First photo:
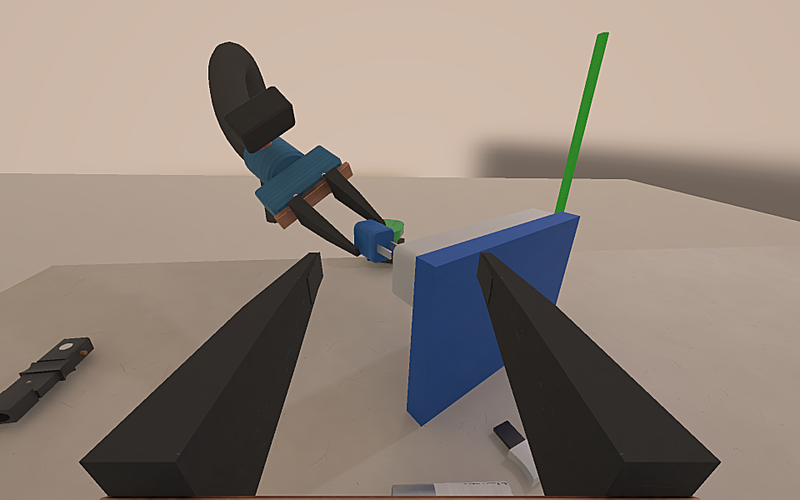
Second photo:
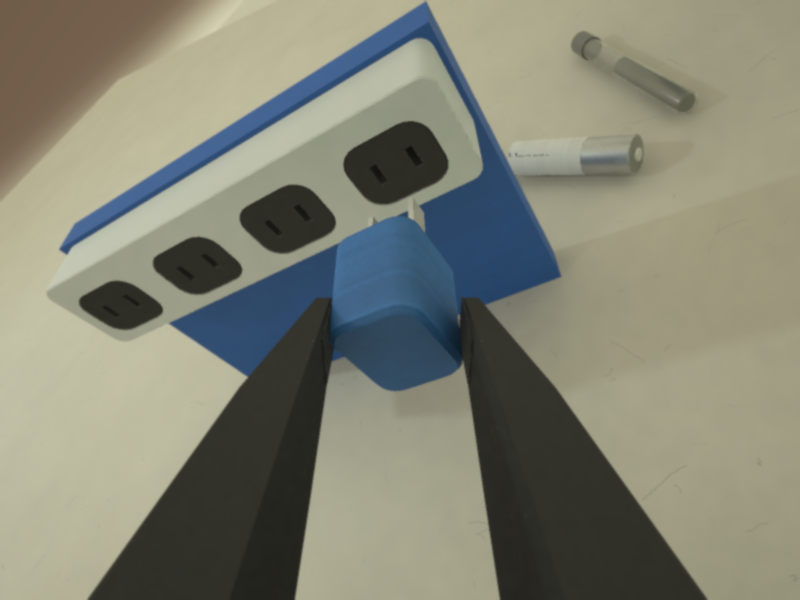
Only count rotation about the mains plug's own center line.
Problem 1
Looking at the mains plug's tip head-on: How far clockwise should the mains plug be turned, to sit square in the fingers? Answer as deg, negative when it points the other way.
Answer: -31
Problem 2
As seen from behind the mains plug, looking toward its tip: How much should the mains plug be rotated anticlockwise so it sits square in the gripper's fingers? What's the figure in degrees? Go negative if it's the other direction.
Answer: -31
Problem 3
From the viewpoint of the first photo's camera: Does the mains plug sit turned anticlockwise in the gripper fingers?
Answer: no
